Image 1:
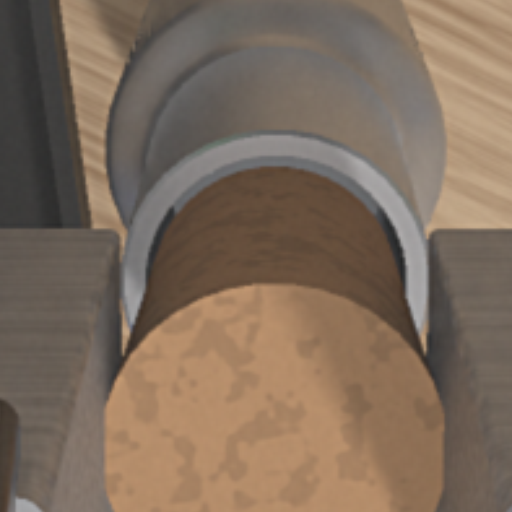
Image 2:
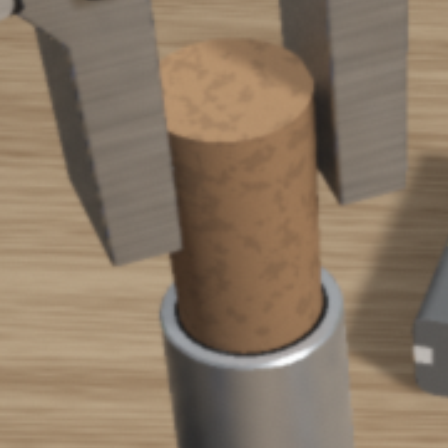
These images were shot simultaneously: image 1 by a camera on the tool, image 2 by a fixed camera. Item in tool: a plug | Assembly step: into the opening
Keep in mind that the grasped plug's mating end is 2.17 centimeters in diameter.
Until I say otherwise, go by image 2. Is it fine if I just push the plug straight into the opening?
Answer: Yes. It's lined up and straight, so guide it straight in.

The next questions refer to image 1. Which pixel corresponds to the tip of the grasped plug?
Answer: (274, 284)

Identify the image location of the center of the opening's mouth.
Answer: (276, 282)

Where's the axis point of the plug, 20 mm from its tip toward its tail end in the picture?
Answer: (274, 362)

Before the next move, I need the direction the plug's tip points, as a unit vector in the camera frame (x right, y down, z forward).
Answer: [0.00, -0.18, 0.98]

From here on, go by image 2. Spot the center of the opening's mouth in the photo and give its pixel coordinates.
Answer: (251, 305)

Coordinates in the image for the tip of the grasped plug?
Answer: (250, 305)

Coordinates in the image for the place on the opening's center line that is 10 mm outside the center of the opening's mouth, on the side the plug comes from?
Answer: (245, 251)

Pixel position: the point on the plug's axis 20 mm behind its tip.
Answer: (238, 195)

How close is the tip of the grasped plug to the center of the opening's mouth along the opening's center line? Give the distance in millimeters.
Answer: 0.2 mm

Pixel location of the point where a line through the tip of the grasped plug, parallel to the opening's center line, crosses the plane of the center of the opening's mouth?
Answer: (250, 306)

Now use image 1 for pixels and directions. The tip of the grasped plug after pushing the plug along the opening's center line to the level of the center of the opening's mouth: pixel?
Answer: (274, 283)
